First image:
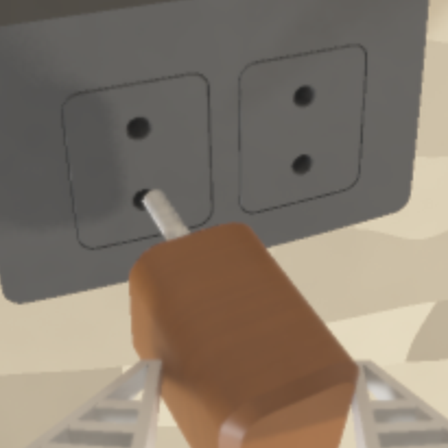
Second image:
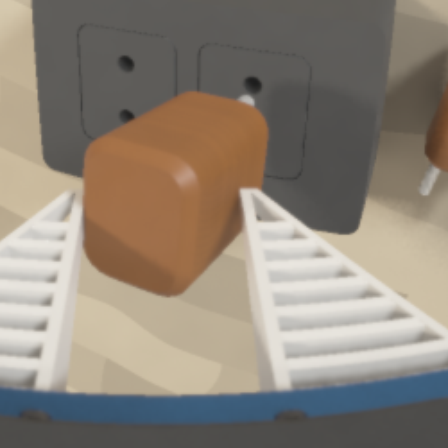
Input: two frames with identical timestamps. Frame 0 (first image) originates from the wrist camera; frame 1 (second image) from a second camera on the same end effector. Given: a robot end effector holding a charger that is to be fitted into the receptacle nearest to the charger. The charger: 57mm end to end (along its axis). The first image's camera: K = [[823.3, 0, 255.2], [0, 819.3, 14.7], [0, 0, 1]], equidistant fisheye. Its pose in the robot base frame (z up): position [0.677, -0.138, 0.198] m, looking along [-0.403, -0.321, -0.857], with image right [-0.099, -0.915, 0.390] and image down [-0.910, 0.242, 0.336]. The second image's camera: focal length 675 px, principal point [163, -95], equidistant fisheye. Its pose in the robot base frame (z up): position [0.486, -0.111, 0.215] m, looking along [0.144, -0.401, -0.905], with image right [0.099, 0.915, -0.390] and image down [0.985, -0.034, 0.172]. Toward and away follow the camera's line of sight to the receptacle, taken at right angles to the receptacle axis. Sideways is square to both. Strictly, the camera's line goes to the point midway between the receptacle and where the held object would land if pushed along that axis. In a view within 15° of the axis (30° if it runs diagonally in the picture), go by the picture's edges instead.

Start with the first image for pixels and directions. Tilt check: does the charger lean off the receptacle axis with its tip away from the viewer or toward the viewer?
toward
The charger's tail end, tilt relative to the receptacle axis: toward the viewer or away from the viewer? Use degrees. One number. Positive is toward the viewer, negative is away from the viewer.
-10
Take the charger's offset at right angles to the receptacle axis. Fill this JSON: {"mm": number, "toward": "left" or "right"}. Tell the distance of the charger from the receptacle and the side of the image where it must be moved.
{"mm": 4.6, "toward": "right"}
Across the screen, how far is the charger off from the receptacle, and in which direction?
4.6 mm to the left
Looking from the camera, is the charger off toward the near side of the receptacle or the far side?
Far side
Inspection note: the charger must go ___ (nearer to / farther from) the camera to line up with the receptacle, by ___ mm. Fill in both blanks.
Nearer to, 2.7 mm
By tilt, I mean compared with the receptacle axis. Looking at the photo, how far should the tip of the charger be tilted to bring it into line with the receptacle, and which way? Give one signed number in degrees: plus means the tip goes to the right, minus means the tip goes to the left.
3°
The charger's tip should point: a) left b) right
b
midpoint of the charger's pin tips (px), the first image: [153, 230]
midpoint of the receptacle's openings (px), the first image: [141, 164]
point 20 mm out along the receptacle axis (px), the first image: [168, 212]
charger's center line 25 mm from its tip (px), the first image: [206, 314]
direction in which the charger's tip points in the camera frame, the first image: [-0.48, -0.46, 0.75]
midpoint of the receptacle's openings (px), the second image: [250, 114]
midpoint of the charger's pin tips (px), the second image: [243, 135]
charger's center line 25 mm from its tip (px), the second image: [202, 168]
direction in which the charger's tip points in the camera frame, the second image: [0.48, -0.01, 0.88]
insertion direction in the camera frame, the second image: [0.39, -0.17, 0.90]
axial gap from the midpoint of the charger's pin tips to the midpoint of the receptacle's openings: 19.5 mm
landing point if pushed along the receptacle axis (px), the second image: [262, 104]
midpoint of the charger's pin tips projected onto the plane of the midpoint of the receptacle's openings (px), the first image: [128, 182]
